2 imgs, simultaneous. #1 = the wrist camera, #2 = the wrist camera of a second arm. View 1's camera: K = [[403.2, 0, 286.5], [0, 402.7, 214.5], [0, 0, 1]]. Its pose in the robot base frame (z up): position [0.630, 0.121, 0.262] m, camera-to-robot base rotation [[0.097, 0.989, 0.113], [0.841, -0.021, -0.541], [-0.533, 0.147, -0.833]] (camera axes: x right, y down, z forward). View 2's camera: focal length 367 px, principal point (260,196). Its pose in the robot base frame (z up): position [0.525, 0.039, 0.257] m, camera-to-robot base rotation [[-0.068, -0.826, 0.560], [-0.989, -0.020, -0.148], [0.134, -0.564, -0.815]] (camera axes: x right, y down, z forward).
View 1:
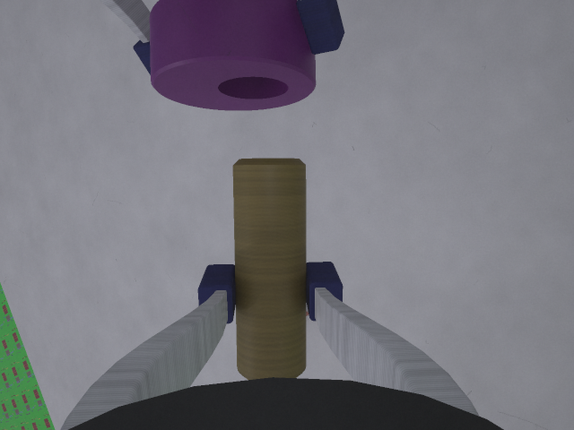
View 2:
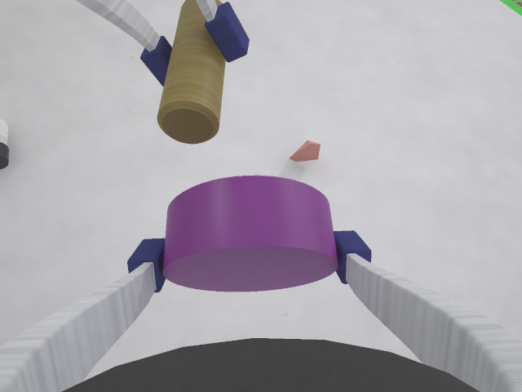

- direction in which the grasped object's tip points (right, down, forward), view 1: [-0.01, -0.99, -0.11]
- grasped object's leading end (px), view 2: (187,127)
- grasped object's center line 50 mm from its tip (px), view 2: (201,44)
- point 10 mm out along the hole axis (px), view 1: (254,115)
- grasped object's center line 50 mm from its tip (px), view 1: (271,309)
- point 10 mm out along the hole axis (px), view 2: (231,193)
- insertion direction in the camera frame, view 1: [-0.02, -1.00, 0.00]
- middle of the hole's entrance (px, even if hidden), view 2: (231,216)
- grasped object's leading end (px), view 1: (269,159)

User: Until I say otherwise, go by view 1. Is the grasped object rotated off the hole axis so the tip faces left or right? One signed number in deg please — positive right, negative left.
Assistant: 0

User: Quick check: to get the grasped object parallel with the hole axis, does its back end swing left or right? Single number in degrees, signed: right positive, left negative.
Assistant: 0

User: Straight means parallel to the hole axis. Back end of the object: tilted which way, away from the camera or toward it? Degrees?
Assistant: Away from the camera, 7°

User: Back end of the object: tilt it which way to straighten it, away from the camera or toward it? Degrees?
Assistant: Toward the camera, 7°
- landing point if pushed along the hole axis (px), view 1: (267,66)
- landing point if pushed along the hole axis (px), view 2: (184,197)

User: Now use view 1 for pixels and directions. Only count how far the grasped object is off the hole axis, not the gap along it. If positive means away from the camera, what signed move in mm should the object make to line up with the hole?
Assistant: +22.5 mm

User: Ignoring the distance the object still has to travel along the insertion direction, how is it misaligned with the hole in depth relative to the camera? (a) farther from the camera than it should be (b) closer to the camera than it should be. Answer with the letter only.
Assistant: b
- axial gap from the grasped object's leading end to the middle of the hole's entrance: 29.8 mm
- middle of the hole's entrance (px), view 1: (253,88)
